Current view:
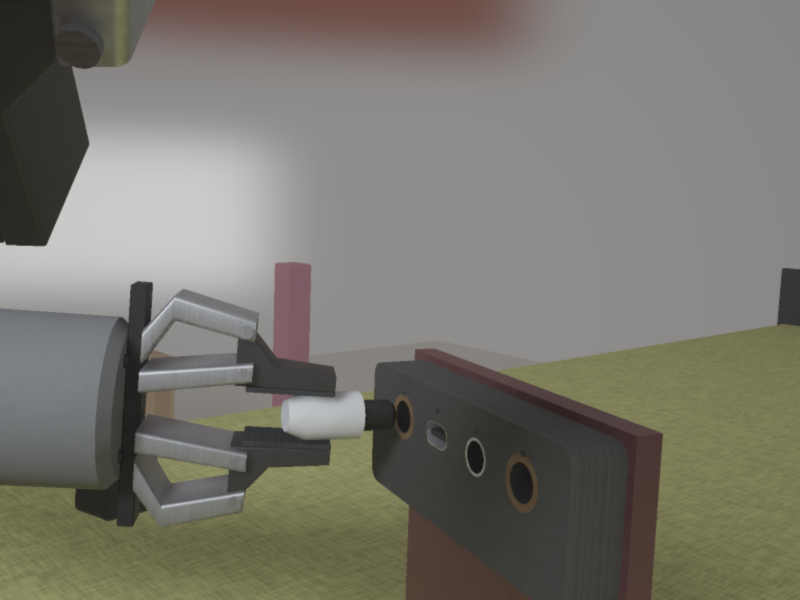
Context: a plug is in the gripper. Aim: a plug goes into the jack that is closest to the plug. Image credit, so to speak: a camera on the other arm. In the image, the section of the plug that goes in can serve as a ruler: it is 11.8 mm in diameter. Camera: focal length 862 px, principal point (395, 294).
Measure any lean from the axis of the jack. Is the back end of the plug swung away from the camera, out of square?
Yes
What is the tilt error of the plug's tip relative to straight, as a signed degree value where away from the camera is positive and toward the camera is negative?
-2.8°
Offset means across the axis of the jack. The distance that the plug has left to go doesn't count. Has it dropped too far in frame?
No
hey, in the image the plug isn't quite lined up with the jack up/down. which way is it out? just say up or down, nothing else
up
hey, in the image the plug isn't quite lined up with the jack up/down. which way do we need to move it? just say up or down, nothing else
down
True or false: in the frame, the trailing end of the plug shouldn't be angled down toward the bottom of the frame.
False
